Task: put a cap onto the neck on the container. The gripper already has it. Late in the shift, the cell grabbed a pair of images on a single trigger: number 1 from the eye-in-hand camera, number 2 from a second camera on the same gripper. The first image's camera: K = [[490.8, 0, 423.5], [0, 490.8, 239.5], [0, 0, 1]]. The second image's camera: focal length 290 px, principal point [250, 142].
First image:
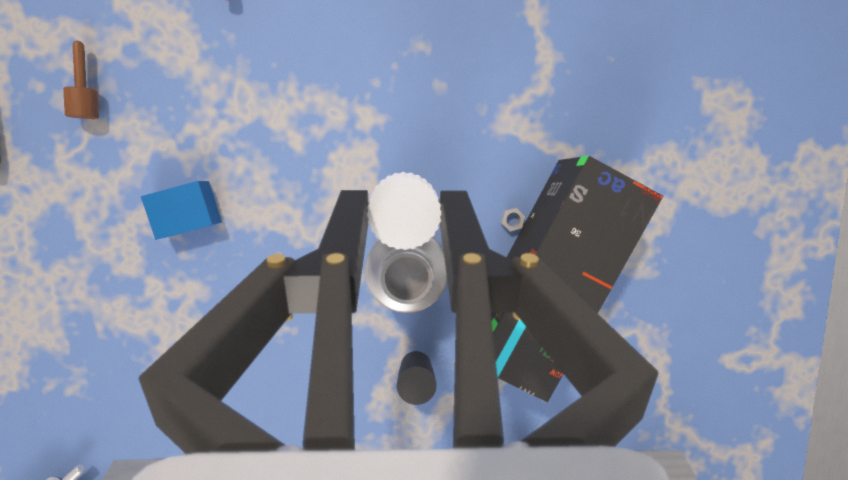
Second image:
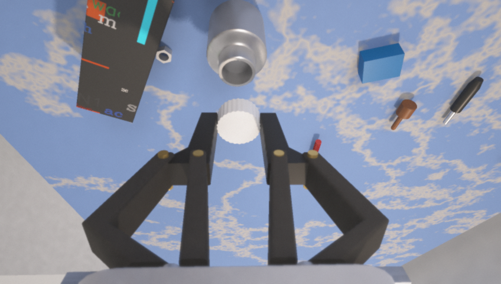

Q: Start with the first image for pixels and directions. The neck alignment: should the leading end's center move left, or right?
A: Right
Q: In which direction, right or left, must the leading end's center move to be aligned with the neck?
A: Right
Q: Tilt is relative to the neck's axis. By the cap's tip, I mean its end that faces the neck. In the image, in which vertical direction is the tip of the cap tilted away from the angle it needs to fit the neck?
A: Up
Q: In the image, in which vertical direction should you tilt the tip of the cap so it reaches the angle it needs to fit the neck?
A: Down
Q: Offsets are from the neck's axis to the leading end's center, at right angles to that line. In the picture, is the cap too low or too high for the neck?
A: It's too high in the picture.
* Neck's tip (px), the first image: [406, 278]
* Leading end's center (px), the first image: [404, 207]
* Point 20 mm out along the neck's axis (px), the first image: [406, 290]
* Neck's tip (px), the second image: [237, 72]
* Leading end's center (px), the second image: [238, 115]
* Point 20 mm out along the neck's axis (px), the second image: [237, 99]
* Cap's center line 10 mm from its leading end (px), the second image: [238, 126]
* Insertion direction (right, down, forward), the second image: [-0.03, -0.80, 0.60]
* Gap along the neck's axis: 6.0 mm
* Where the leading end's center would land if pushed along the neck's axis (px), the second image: [238, 108]
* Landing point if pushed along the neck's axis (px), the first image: [404, 206]
